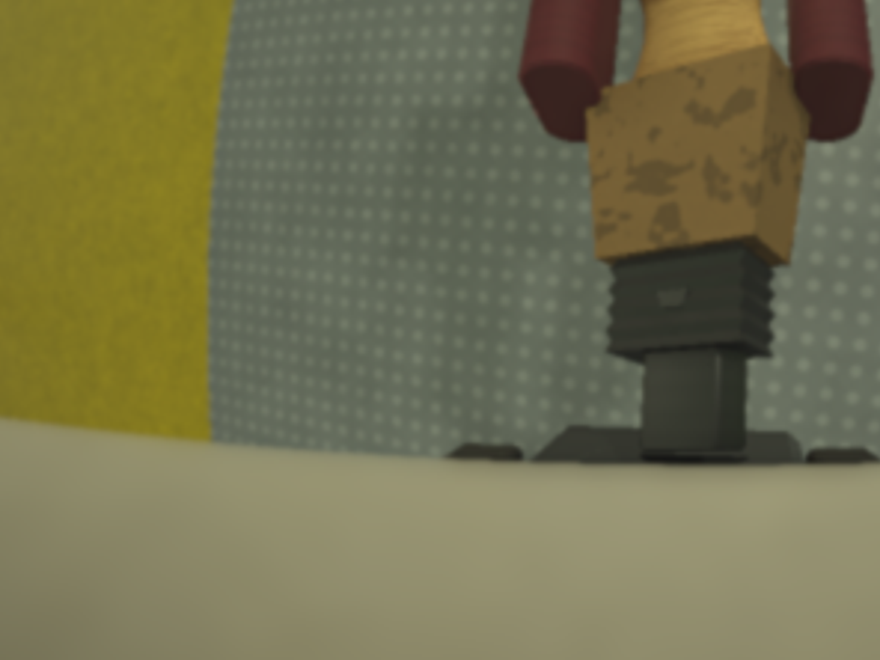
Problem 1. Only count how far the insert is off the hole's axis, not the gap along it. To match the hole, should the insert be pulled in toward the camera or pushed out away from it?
Pushed out
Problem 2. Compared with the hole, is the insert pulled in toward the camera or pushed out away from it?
Pulled in
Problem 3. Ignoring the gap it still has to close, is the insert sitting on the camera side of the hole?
Yes
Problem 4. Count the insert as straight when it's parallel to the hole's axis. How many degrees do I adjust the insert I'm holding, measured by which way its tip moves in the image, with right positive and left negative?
2°
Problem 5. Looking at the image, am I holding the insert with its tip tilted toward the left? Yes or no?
Yes
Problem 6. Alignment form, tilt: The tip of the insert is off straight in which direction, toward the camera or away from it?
The tip is off straight by 19° toward the camera.
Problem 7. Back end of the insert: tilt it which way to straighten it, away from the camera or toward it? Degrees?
Toward the camera, 19°
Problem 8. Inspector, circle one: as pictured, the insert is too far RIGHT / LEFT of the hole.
Left
